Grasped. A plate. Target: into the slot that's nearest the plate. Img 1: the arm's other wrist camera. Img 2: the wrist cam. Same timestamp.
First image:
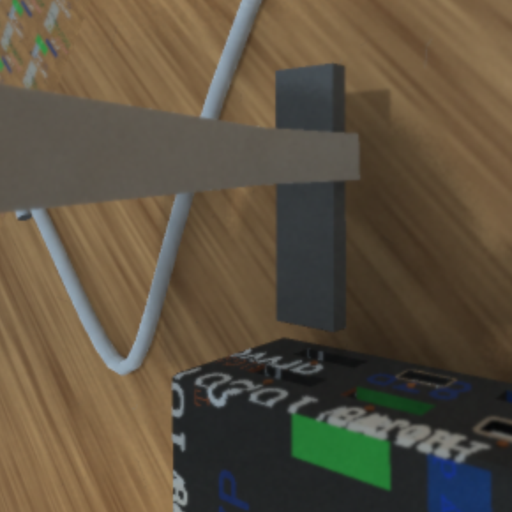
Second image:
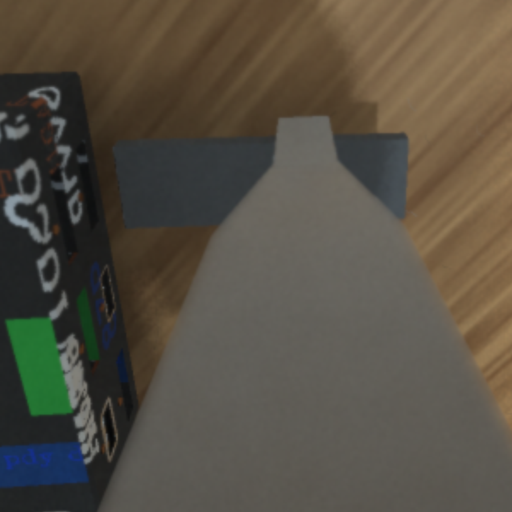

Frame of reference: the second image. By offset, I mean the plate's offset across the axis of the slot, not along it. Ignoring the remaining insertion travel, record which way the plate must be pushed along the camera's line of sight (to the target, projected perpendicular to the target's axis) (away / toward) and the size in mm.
Away, 4.7 mm
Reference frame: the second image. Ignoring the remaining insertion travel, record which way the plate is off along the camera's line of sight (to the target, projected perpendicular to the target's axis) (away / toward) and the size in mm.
Toward, 4.7 mm
